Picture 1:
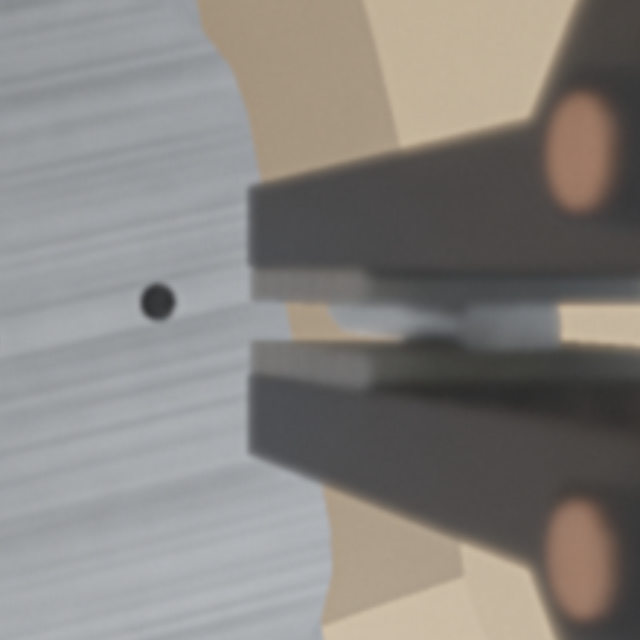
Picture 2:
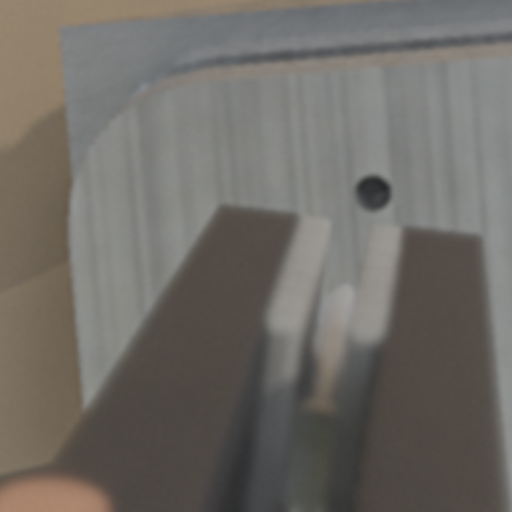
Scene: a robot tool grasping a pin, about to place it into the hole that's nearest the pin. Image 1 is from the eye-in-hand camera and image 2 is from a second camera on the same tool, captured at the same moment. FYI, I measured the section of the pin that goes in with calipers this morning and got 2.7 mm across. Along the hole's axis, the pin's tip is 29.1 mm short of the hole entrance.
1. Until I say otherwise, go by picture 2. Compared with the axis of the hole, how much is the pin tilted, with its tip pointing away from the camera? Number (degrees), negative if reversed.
0

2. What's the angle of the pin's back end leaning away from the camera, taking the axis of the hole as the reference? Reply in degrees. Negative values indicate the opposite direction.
0
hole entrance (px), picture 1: [158, 302]
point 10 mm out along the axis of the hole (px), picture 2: [364, 233]
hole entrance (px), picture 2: [373, 193]
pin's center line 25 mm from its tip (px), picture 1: [500, 326]

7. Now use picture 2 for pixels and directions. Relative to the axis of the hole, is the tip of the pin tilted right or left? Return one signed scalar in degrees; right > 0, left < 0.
-1

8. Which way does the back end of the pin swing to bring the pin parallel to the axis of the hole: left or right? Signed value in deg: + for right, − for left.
-1
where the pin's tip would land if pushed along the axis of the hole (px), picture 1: [190, 300]
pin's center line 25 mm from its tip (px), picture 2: [313, 447]
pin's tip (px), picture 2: [346, 286]

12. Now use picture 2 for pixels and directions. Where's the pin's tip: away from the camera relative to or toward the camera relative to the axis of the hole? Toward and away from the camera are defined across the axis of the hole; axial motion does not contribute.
toward
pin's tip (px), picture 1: [329, 310]
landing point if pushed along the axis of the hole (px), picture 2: [375, 161]
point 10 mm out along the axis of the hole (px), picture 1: [198, 305]
